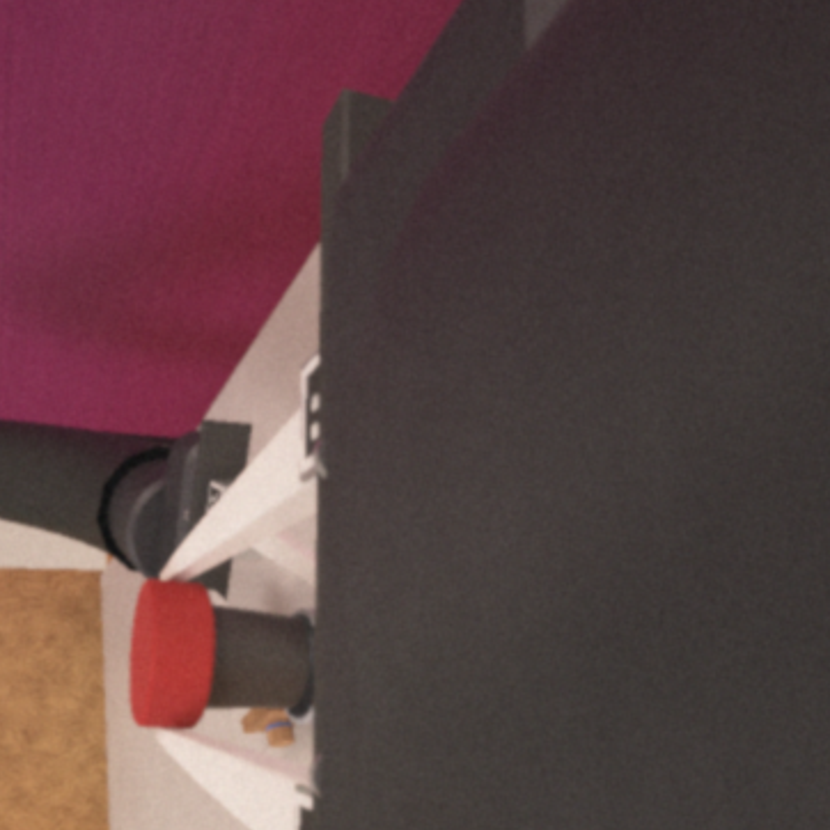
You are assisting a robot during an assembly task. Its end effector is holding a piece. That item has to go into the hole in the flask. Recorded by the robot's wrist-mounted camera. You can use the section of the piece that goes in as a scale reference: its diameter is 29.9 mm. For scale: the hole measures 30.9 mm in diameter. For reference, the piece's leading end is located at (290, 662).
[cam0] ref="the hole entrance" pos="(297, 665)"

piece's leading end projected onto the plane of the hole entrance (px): (295, 662)
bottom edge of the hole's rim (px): (296, 718)
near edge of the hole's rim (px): (319, 666)
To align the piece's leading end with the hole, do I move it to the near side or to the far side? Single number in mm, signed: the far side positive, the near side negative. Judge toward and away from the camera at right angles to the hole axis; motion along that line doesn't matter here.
-2.0
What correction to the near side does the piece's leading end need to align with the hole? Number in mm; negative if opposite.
+2.0
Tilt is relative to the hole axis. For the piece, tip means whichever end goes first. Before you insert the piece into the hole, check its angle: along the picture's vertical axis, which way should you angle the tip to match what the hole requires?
Up
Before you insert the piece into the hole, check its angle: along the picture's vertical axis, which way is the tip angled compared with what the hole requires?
Down
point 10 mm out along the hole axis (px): (265, 664)
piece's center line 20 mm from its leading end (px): (225, 657)
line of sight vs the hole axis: 67.9°
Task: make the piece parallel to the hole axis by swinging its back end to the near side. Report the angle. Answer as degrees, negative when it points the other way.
-0.4
